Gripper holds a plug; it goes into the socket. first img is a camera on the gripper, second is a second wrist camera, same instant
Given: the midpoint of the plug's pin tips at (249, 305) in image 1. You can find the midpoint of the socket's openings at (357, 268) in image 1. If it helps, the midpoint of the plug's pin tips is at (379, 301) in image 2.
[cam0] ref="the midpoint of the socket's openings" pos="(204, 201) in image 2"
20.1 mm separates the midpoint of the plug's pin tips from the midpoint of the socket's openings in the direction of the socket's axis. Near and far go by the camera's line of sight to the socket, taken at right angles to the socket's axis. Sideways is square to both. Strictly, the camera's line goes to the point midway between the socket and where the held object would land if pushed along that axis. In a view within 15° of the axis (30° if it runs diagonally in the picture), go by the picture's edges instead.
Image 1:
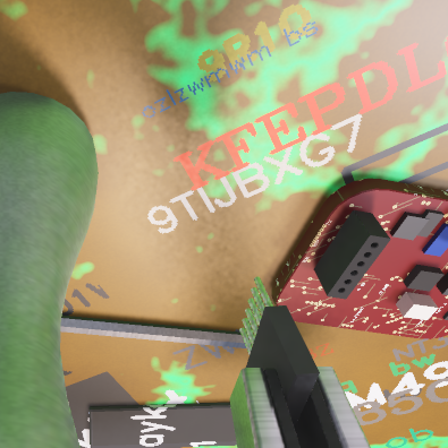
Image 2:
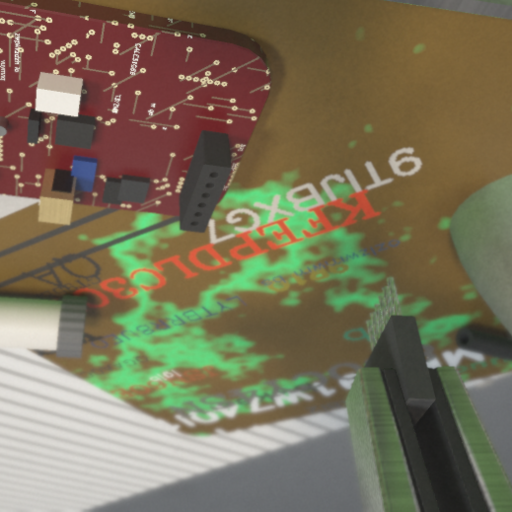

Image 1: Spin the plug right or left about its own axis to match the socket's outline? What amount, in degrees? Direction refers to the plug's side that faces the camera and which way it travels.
right, 12°
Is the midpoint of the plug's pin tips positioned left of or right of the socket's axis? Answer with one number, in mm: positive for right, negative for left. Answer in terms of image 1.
-26.9
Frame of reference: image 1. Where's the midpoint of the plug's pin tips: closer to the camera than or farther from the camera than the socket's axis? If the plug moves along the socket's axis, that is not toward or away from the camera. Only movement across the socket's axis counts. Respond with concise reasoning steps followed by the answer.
Image 1: leading end at (249, 305), socket at (357, 268)
Image 2: leading end at (379, 301), socket at (204, 201)
Let g be the gap along the axis, d the offset away from image 1's camera, and s the offset to the right in image 1
s ≈ -26.9 mm
In image 1 it looks -2.2 mm out along the axis: 0.79 g + 0.61 d + 0.06 s = -2.2
In image 2 it looks 23.0 mm out along the axis: 0.78 g - 0.56 d + 0.28 s = 23.0
Solving: g = 19.9 mm, d = -26.8 mm
Answer: closer
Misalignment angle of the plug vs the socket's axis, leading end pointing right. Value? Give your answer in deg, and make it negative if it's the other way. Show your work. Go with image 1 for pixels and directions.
Leading end at (249, 305)
20 mm back along its center line: (283, 384)
If it were straight, that would be at (277, 383)
The difference has a component of 5.2 px right
At about 5.12 px/mm, that's 5.2 / 5.12 = 1.0 mm
Its back end leans asin(1.0 / 20) = 3° that way, so its leading end points left
Answer: -3
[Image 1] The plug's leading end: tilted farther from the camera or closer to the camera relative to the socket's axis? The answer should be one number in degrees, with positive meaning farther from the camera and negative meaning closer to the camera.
-3
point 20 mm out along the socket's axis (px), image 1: (394, 329)
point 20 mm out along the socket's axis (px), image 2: (208, 279)
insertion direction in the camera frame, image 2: [-0.02, -0.73, 0.68]
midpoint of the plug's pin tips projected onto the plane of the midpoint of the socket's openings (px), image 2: (358, 224)
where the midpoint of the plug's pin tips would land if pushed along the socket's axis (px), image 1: (228, 244)
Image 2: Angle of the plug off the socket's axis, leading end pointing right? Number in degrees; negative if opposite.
4
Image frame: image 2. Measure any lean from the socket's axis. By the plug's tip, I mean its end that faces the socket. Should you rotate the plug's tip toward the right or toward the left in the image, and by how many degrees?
Toward the left, 4°
